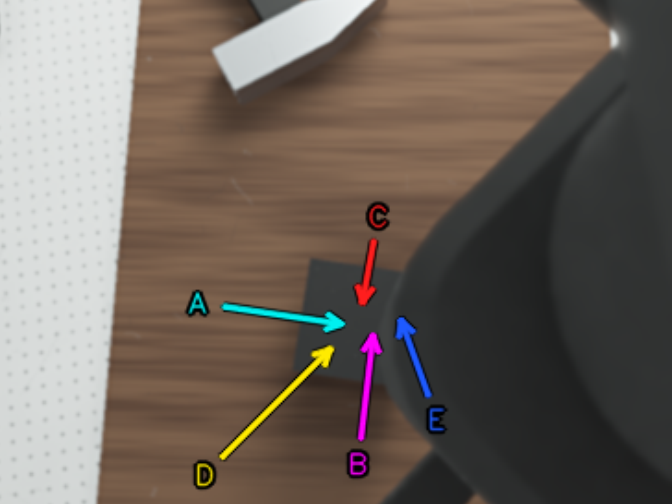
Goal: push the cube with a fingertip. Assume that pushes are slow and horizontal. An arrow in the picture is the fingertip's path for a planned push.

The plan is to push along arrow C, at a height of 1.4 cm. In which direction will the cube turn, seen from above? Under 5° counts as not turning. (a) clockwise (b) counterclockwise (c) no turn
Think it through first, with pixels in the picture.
The push goes from (373, 241) to (362, 302).
In the picture, it goes mostly down.
The center of mass is at (356, 324).
The push's line passes through the center of mass.
Pushing down, through the center of mass, slides it with almost no turn.
Answer: c
